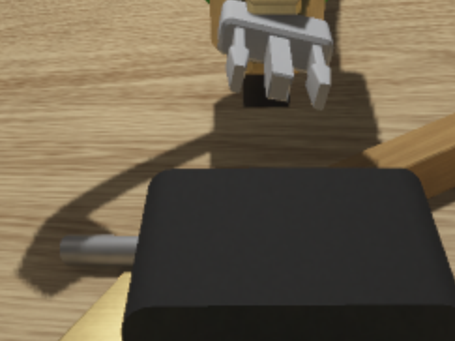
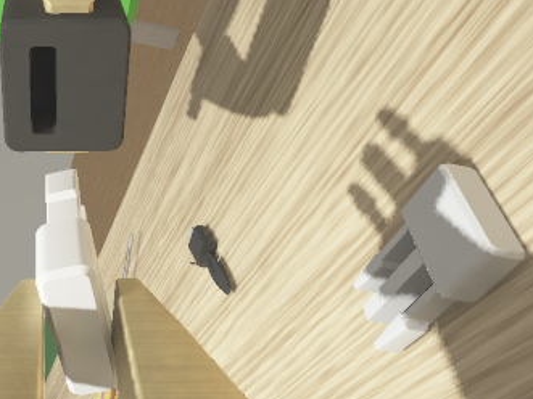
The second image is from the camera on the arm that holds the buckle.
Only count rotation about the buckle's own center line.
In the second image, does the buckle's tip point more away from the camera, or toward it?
Away

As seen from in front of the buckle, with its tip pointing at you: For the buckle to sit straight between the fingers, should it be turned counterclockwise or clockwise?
Counterclockwise
